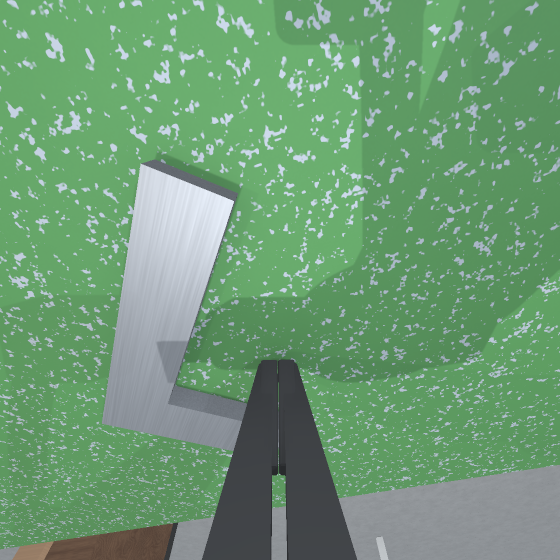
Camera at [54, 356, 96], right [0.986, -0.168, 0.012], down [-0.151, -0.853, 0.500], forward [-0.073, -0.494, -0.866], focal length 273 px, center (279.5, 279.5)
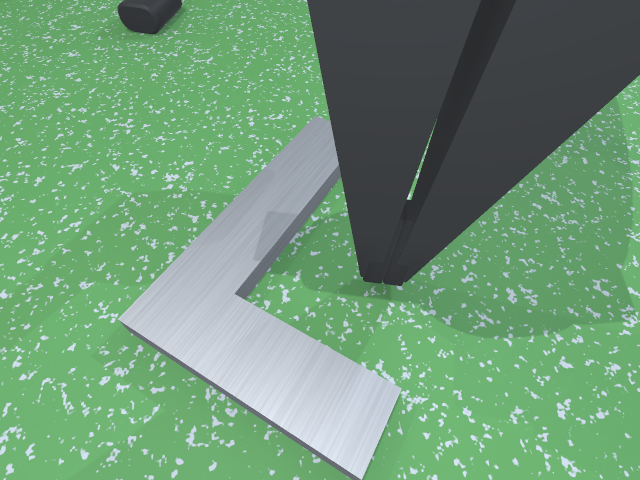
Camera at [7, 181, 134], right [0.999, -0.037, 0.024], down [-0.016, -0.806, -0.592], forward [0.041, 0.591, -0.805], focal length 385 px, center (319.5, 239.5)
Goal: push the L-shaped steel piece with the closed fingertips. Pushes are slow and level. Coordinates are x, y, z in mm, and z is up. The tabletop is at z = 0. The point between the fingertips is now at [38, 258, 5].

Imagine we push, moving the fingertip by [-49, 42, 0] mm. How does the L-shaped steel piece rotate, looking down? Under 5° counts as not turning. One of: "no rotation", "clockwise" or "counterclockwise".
counterclockwise

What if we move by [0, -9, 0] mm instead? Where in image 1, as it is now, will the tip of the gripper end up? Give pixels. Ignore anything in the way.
[281, 378]

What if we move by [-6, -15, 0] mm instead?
[271, 387]

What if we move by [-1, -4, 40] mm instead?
[279, 461]

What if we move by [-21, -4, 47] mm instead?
[216, 491]

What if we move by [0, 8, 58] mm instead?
[273, 507]
